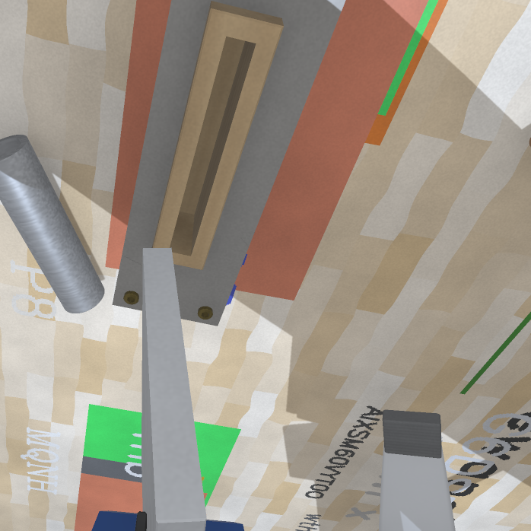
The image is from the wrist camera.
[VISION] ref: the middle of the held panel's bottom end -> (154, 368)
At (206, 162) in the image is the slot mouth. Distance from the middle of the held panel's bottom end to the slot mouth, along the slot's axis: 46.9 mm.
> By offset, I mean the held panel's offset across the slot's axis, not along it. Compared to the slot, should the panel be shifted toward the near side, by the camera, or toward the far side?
Toward the near side, 21 mm.
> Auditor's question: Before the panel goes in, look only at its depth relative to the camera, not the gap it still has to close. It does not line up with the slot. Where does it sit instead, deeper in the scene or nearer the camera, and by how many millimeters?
Deeper in the scene, 21 mm
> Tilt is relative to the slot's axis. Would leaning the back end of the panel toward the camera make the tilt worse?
Yes
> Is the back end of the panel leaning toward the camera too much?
Yes
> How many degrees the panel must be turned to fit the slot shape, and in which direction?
10° clockwise
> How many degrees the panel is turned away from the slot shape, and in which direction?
10° counterclockwise
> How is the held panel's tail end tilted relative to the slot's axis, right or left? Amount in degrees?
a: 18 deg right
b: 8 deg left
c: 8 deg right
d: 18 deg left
c
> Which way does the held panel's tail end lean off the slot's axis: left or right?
right
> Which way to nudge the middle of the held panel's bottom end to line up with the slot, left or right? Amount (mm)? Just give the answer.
right, 7 mm
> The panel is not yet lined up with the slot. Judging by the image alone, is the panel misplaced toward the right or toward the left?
Toward the left
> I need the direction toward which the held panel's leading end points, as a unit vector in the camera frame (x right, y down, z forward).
[-0.07, -0.56, 0.83]
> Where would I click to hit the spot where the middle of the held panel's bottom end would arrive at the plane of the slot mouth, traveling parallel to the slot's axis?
(172, 229)
